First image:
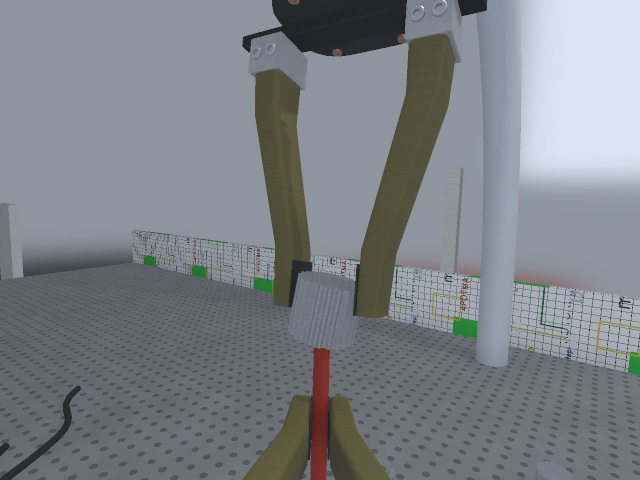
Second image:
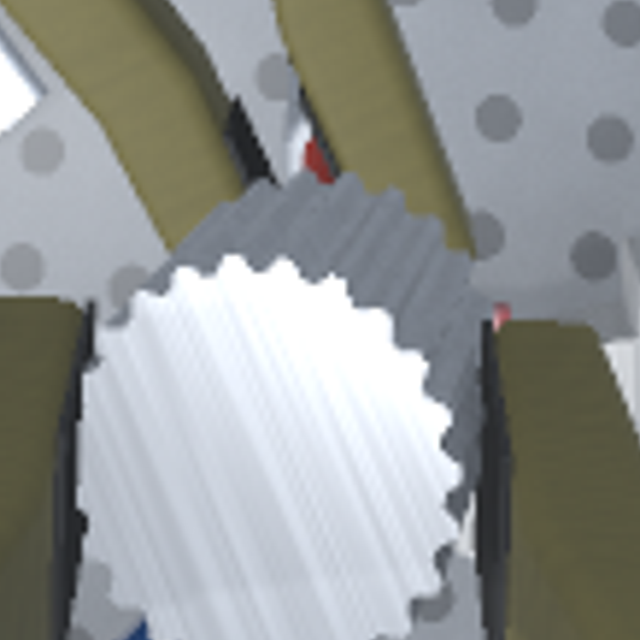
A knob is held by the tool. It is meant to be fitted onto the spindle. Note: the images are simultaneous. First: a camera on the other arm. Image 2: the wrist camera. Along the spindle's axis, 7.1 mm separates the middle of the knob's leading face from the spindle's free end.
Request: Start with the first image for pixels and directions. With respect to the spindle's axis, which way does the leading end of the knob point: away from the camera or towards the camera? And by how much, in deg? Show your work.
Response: If it were straight, the knob would be seen about 76° from end-on
It's seen about 69° from end-on
Its rear end leans 76 - 69 = 7° towards the camera, so its leading end points away from the camera
=> 7° away
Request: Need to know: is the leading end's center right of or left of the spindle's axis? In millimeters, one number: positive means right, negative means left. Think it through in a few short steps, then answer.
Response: Leading end at x=320, y=335, spindle at x=321, y=349
Gap along the axis ≈ 7.1 mm
Pushed straight on, it lands at x=320, y=351
Its miss has a component of 1.7 px left
Scale that way ≈ 2.38 px/mm
Offset = 1.7 / 2.38 = 0.7 mm
=> -0.7
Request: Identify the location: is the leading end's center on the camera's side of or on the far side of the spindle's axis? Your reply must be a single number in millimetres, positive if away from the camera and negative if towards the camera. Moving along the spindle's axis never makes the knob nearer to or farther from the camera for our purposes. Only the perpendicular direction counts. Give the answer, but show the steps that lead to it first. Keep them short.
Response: The first image: leading end at x=320, y=335, spindle at x=321, y=349
The second image: leading end at x=327, y=355, spindle at x=340, y=374
Let g be the gap along the axis, d the offset away from the first image's camera, and s the offset to the right in the first image
s ≈ -0.7 mm
In the first image it looks 5.6 mm out along the axis: 0.96 g + 0.28 d = 5.6
In the second image it looks -1.3 mm out along the axis: 0.34 g + 0.86 d + 0.38 s = -1.3
Solving: g = 7.0 mm, d = -4.0 mm
=> -4.0
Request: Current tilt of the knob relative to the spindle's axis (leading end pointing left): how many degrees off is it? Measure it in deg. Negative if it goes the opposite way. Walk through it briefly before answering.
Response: Leading end at x=320, y=335
20 mm back along its center line: x=330, y=289
If it were straight, that would be at x=321, y=287
The difference has a component of 8.3 px right
At about 2.43 px/mm, that's 8.3 / 2.43 = 3.4 mm
Its rear end leans asin(3.4 / 20) = 10° that way, so its leading end points left
=> +10
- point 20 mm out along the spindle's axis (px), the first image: x=323, y=302
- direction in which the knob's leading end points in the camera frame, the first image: [-0.20, 0.97, 0.13]
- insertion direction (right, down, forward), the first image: [-0.03, 1.00, 0.01]
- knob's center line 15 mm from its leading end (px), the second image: x=286, y=424
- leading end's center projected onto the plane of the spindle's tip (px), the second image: x=327, y=323
